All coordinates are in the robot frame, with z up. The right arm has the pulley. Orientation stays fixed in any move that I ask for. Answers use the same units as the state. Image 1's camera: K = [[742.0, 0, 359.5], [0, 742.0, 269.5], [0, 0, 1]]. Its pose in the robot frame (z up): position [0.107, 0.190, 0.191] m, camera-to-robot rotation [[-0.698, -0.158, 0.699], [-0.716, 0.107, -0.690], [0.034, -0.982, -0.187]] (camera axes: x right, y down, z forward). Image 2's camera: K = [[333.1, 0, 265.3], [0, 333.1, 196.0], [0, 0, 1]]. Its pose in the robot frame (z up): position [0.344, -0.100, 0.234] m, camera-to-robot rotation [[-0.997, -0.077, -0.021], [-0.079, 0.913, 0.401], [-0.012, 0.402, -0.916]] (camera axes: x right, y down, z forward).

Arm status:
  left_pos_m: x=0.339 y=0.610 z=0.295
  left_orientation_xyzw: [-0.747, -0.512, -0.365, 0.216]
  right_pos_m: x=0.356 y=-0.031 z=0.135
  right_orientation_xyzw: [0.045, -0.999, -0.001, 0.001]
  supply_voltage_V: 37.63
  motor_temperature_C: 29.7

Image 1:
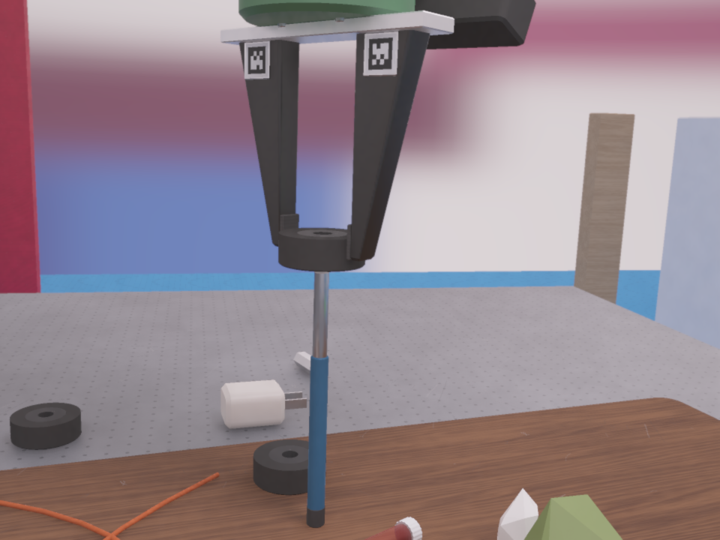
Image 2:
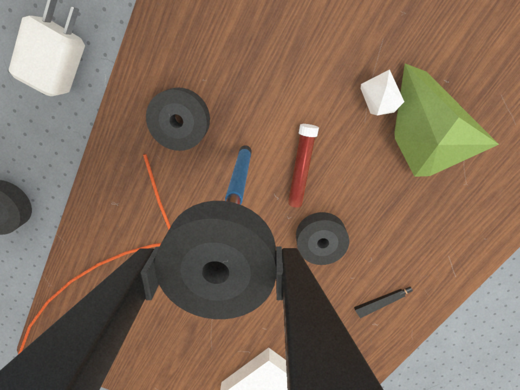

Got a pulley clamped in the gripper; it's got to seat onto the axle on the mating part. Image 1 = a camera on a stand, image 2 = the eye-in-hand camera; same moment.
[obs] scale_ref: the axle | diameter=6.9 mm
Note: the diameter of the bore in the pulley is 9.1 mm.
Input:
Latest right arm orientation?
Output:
[0.045, -0.999, -0.001, 0.001]
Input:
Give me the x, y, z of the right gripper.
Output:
x=0.356 y=-0.031 z=0.135
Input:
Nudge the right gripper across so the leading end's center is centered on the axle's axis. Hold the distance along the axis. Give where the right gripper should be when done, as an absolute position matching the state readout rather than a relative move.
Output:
x=0.356 y=-0.031 z=0.135
